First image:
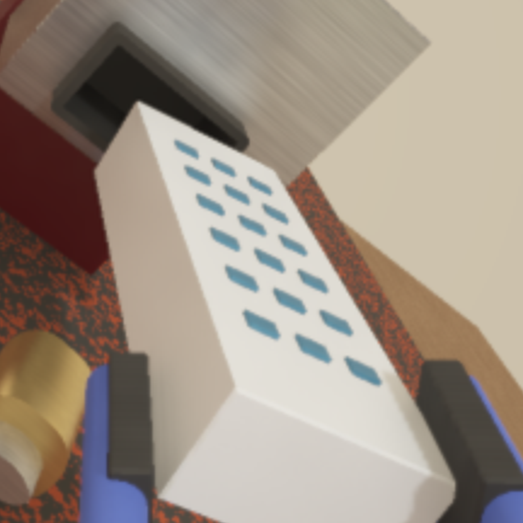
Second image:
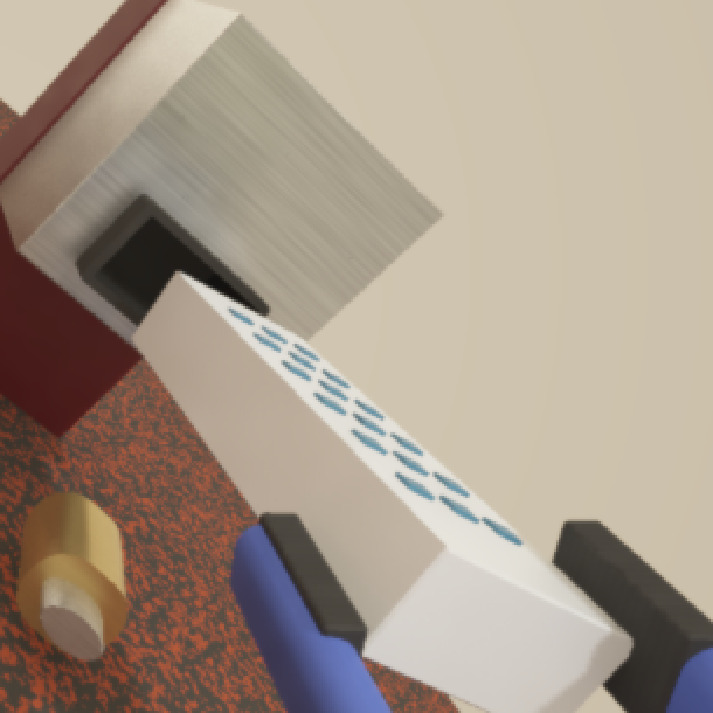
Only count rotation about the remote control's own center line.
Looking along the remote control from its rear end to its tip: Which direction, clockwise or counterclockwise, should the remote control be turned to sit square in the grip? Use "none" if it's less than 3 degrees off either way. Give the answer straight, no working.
Counterclockwise
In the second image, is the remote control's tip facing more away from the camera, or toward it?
Away
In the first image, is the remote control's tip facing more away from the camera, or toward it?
Away
